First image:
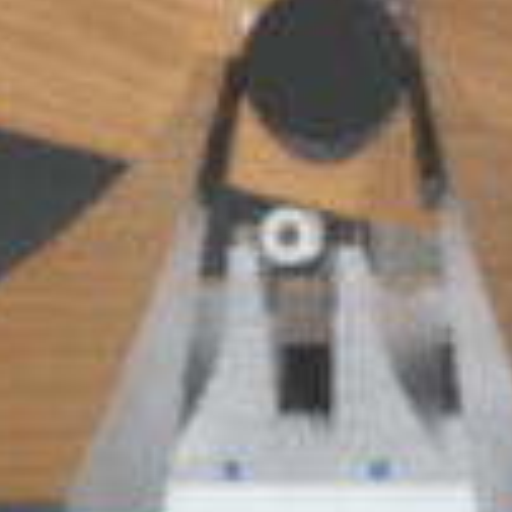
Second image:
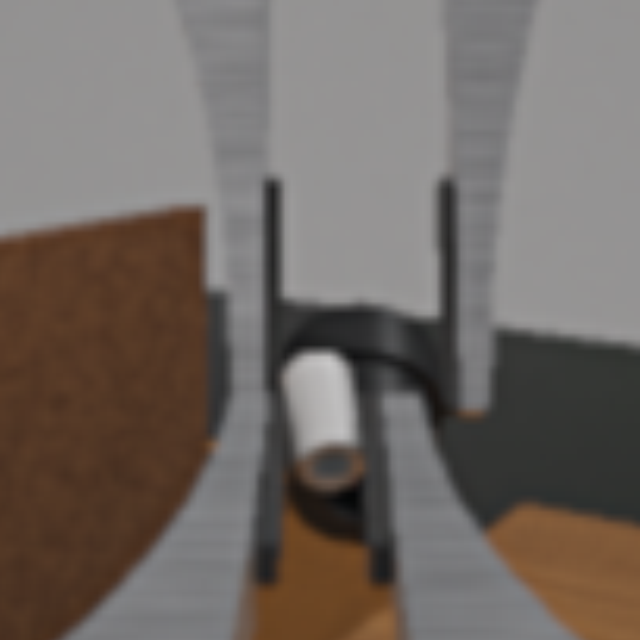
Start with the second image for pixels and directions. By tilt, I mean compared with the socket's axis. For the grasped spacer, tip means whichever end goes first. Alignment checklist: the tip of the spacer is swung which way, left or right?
left

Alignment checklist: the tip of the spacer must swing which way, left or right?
right

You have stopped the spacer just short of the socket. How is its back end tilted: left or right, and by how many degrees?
Right, 8°

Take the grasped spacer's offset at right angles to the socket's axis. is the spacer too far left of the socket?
yes

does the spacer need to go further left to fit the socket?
no

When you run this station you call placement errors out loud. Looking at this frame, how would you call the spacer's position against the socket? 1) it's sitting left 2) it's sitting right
1

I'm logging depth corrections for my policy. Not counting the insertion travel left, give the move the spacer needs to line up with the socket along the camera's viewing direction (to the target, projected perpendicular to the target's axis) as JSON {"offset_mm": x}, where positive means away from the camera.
{"offset_mm": 19.9}

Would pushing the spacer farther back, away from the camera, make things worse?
No

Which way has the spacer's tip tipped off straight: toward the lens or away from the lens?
Toward the lens, by 8°.

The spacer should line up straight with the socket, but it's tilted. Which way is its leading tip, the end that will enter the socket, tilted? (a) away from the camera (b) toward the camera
b
